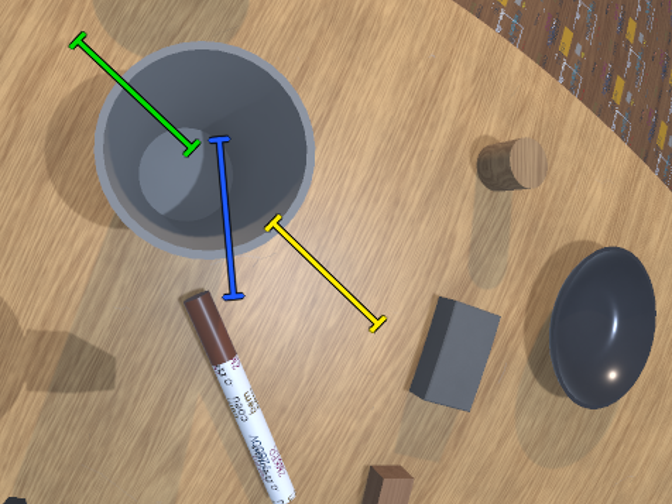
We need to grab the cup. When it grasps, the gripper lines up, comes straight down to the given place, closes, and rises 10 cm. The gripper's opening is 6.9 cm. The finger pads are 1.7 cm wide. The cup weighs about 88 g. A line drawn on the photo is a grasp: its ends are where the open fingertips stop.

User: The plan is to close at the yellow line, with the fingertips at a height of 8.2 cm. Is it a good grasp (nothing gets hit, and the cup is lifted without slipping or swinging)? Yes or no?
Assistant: No
